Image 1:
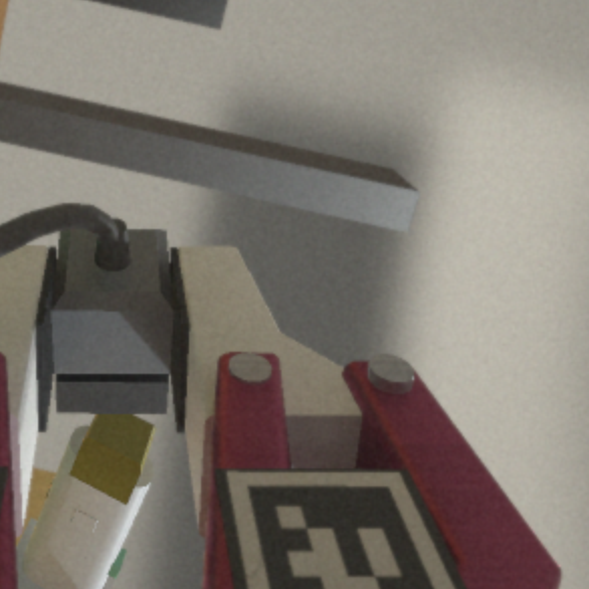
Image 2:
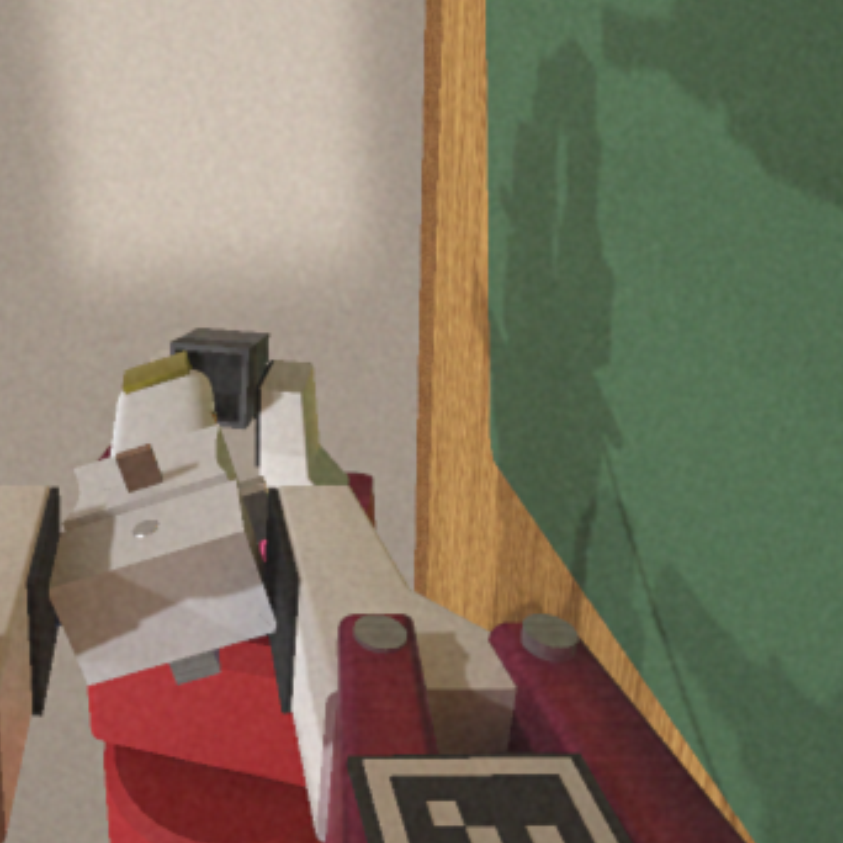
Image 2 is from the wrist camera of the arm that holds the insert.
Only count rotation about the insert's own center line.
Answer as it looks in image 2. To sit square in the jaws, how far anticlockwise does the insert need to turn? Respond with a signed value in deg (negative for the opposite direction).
-19

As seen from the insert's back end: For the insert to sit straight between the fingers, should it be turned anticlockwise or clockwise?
Clockwise
